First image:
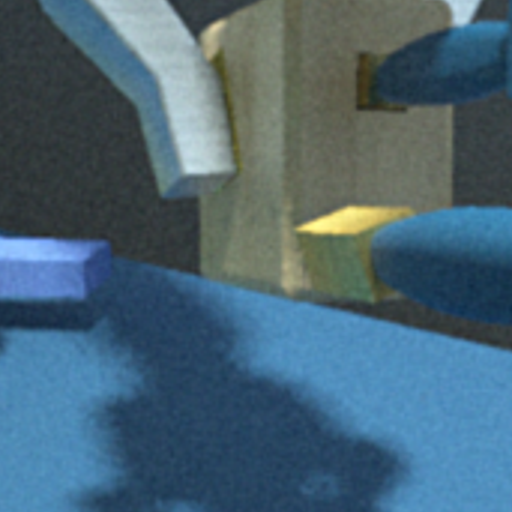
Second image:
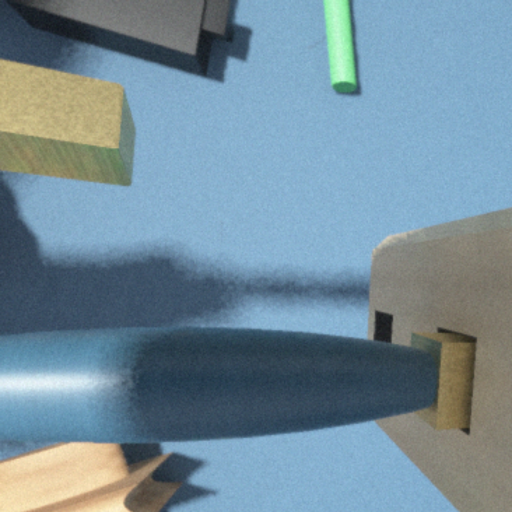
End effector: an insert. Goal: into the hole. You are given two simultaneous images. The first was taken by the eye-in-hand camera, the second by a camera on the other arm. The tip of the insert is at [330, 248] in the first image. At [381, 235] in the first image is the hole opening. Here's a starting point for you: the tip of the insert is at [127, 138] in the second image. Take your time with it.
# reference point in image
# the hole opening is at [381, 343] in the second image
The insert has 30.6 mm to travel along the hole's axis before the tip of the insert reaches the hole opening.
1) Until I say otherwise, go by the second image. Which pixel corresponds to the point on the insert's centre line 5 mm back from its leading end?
[72, 129]

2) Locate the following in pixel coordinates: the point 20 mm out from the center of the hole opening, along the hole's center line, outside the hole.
[227, 340]

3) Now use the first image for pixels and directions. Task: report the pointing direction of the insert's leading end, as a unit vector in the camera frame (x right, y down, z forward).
[-0.43, -0.06, 0.90]

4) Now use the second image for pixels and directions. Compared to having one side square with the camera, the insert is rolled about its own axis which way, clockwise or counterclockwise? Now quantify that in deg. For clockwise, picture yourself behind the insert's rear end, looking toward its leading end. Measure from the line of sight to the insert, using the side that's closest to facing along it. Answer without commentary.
Counterclockwise, 32 degrees

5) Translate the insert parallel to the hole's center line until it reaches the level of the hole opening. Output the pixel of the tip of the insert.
[390, 181]

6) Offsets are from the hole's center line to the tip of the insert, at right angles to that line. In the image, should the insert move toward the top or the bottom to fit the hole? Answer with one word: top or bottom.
bottom

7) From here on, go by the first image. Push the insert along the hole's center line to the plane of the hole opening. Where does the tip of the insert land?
[246, 239]

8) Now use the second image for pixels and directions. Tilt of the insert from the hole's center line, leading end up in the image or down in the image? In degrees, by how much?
0 degrees

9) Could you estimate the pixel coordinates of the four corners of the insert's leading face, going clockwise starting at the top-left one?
[123, 84], [136, 129], [131, 187], [118, 149]

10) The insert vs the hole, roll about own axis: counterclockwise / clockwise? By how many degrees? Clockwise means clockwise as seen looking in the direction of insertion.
Counterclockwise, 20 degrees
